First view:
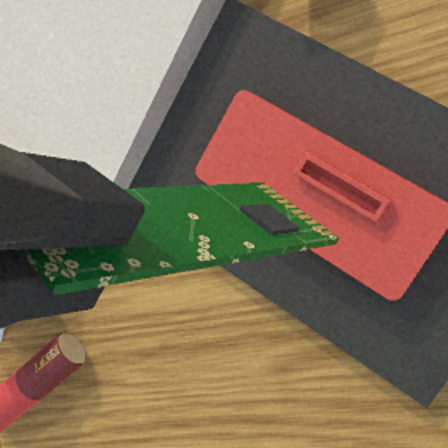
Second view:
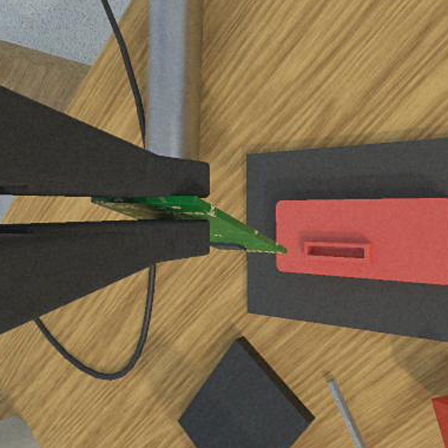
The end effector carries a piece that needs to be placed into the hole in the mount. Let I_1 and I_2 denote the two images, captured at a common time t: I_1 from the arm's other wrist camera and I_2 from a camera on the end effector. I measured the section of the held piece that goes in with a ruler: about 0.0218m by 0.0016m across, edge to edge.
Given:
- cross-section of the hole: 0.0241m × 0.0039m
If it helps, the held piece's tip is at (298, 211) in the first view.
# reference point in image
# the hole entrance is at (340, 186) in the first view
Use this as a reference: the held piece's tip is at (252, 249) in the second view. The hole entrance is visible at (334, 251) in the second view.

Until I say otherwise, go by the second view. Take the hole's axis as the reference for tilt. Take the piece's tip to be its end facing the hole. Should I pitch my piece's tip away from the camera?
No.

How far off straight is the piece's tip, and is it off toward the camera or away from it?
18°, away from the camera

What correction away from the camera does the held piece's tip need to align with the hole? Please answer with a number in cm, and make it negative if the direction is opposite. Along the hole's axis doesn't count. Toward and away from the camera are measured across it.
-0.36

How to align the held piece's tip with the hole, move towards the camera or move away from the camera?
Towards

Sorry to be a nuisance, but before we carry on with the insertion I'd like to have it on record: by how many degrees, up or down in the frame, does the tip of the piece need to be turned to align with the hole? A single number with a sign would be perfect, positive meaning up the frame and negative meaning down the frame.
+9°

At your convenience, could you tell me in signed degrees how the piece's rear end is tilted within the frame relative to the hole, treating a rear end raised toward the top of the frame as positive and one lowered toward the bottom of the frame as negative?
+9°
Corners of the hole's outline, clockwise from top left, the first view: (307, 158), (382, 202), (374, 215), (300, 171)
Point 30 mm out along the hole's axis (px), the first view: (314, 184)
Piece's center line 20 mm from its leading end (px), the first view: (236, 218)
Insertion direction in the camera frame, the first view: [0.43, -0.04, 0.90]
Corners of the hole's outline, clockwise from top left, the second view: (307, 245), (364, 247), (364, 258), (307, 255)
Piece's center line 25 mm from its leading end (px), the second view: (223, 236)
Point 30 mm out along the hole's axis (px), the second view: (297, 258)
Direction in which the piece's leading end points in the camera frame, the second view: [0.31, 0.23, 0.92]
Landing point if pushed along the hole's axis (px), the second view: (324, 239)
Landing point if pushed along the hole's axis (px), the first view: (345, 208)

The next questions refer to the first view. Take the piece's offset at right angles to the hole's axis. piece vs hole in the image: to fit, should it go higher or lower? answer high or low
high

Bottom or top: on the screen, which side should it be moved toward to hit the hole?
top
